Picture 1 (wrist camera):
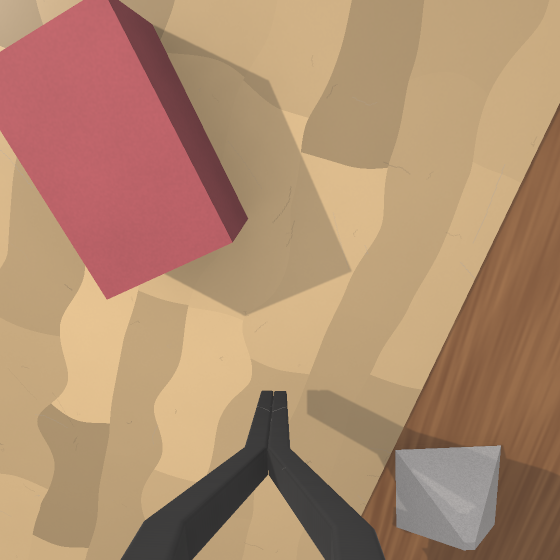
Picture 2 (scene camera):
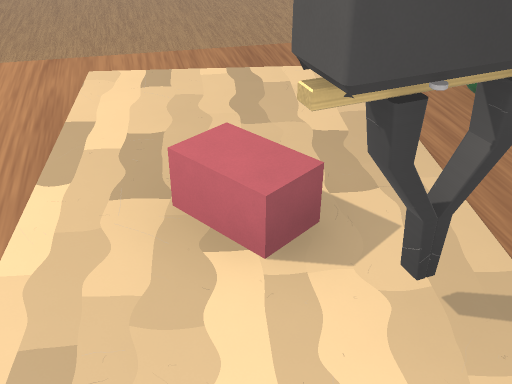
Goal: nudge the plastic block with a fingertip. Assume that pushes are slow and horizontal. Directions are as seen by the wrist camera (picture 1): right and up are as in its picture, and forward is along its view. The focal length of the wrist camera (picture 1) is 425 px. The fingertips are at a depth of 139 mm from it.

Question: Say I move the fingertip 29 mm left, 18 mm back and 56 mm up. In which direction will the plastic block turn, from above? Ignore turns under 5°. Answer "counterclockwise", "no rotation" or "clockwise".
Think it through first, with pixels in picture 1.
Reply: The push goes from [274, 404] to [172, 225].
In picture 1, it goes mostly up.
The center of mass is at [130, 158].
The push's line passes through the center of mass.
Pushing up, through the center of mass, slides it with almost no turn.
Answer: no rotation

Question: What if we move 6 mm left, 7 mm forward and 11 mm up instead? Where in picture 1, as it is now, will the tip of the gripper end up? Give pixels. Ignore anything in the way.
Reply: [257, 367]

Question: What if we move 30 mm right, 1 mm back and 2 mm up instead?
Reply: [365, 400]

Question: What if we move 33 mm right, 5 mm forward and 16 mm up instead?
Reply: [371, 352]

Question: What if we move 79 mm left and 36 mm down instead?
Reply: [32, 515]

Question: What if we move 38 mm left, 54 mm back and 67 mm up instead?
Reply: [80, 150]
